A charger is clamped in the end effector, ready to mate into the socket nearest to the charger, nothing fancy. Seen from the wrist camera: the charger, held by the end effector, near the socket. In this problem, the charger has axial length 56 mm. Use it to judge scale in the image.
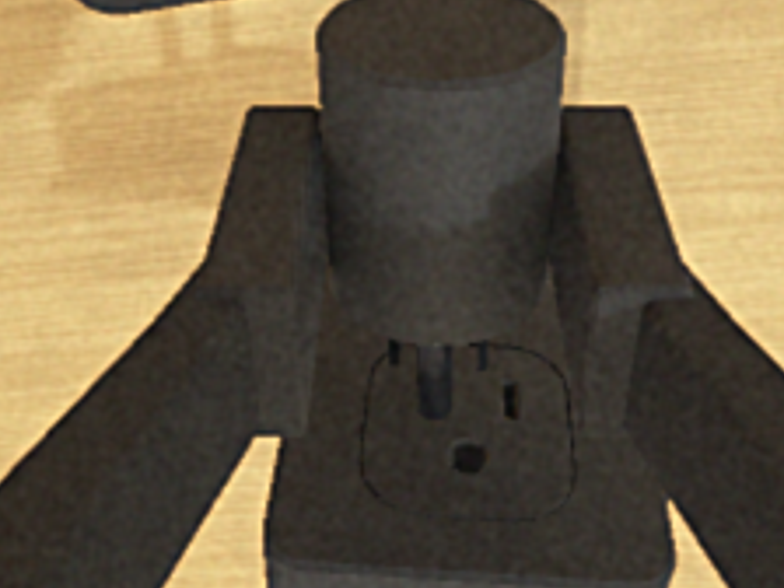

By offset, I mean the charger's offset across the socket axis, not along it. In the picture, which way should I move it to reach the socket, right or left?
right
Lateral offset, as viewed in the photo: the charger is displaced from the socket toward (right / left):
Left
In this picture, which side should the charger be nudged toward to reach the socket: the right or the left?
It should be nudged toward the right.
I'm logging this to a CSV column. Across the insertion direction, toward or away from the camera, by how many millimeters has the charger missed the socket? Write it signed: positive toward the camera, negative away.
-1.8
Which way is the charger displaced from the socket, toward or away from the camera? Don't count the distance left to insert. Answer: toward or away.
away
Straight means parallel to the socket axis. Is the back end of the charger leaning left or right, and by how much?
Left, 3°
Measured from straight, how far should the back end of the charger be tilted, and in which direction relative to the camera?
2°, toward the camera
